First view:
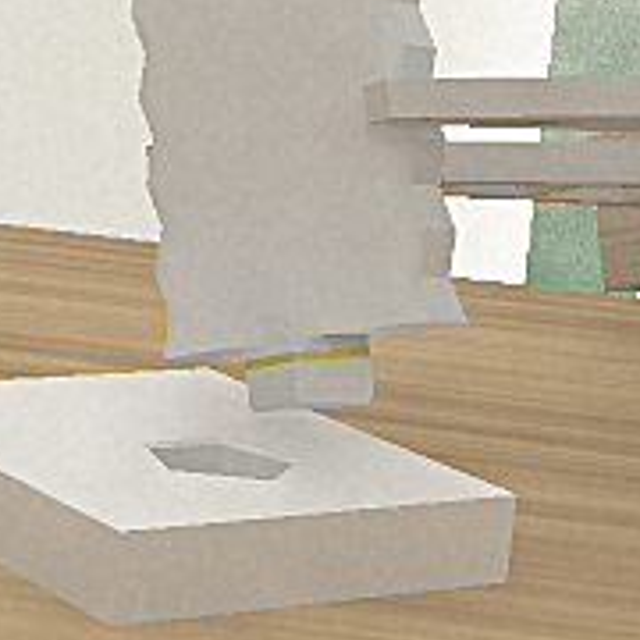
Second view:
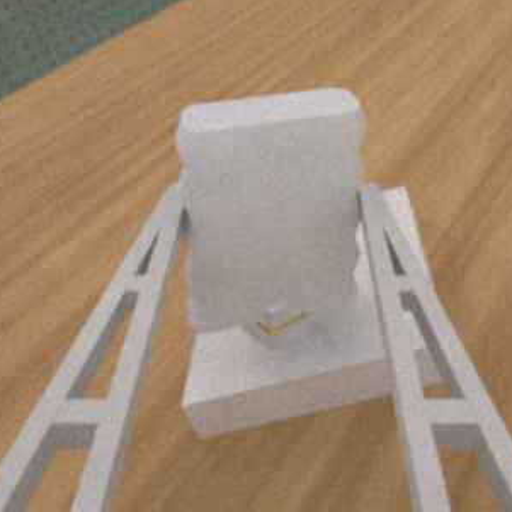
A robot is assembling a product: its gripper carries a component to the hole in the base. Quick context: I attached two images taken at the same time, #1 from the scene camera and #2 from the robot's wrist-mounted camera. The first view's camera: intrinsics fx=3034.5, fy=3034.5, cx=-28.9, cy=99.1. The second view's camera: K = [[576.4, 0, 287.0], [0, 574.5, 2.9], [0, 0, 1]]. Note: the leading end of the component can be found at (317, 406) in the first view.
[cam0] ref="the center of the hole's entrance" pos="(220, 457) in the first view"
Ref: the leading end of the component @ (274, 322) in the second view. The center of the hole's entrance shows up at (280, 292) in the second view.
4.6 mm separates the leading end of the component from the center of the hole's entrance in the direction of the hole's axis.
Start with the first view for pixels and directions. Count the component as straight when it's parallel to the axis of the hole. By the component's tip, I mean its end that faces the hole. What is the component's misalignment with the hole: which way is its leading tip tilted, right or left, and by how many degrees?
Right, 11.6 degrees
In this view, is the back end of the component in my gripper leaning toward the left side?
Yes
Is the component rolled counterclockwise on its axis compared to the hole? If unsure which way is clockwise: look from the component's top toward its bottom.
yes
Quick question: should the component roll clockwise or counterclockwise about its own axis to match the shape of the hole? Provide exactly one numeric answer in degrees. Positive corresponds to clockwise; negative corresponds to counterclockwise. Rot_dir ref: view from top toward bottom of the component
17.2
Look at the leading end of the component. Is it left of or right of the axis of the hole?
right
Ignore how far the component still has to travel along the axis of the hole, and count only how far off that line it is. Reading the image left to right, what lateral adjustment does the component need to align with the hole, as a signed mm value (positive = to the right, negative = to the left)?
-9.7 mm
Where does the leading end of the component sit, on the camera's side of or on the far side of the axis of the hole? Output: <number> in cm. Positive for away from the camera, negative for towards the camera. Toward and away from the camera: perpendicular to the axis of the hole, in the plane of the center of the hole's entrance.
0.90
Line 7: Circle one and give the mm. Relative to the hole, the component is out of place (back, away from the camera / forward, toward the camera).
Back, away from the camera, 9.0 mm
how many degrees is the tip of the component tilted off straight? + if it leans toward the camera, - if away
+16.2°
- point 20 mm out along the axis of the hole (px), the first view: (239, 272)
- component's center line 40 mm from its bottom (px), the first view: (280, 41)
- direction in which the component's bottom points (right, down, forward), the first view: [0.08, 0.98, -0.16]
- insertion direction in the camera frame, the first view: [-0.09, 0.99, 0.14]
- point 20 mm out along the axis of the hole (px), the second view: (249, 225)
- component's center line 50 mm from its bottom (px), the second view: (272, 112)
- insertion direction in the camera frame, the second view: [0.34, 0.90, 0.26]
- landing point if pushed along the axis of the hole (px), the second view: (281, 338)
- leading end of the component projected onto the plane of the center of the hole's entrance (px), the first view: (313, 447)
